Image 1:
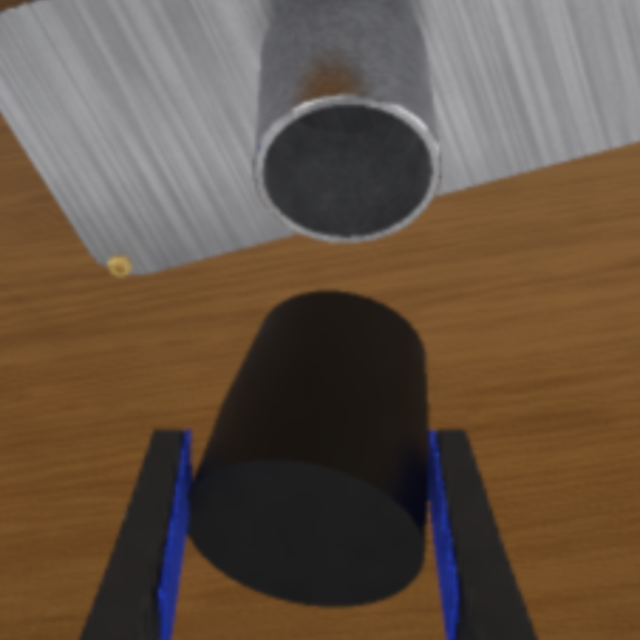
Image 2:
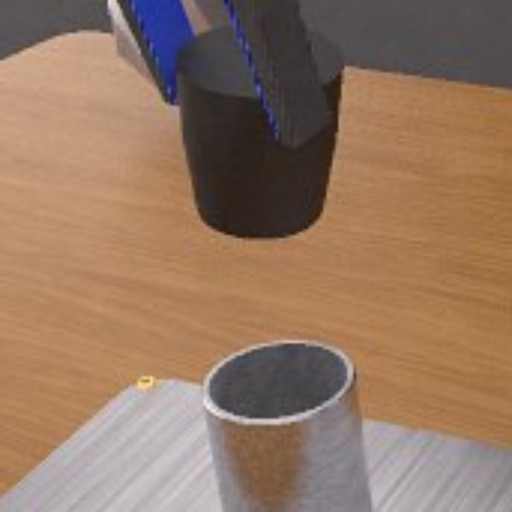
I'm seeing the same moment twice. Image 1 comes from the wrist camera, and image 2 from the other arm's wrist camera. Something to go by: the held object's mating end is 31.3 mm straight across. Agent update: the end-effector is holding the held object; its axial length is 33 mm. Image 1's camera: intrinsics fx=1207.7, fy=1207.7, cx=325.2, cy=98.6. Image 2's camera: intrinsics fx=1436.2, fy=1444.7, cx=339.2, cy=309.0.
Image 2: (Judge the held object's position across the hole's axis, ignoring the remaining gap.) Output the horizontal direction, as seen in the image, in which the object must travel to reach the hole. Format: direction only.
left
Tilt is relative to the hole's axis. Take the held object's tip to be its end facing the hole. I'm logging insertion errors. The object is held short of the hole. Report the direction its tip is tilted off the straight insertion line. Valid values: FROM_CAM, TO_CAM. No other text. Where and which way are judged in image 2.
FROM_CAM
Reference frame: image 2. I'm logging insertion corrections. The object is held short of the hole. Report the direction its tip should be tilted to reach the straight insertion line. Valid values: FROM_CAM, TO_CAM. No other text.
TO_CAM
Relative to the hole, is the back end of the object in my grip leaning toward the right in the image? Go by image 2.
Yes
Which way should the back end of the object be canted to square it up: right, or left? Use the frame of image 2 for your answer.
It should be canted left.
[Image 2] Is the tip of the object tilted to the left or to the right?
The tip is tilted to the left.
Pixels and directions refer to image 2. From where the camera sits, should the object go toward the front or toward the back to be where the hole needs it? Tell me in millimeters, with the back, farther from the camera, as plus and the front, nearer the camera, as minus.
+1 mm
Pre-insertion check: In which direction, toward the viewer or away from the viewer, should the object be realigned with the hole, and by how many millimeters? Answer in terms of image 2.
Away from the viewer, 1 mm
